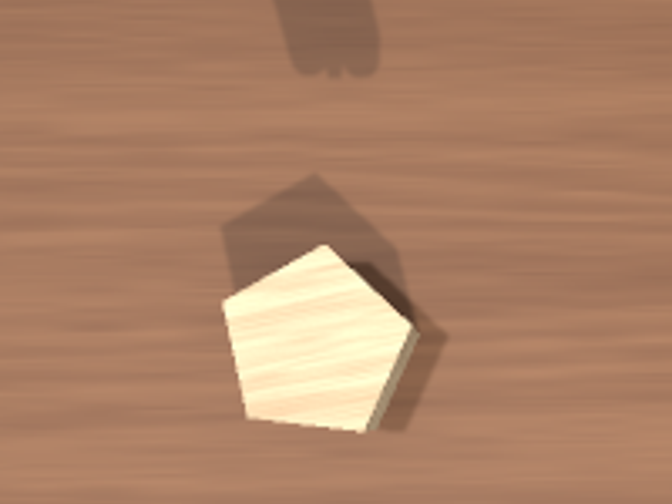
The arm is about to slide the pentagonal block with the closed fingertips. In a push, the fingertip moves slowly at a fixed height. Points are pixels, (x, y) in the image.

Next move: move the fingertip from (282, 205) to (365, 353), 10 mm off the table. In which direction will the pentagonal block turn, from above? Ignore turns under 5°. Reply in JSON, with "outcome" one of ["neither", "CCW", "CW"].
{"outcome": "CW"}
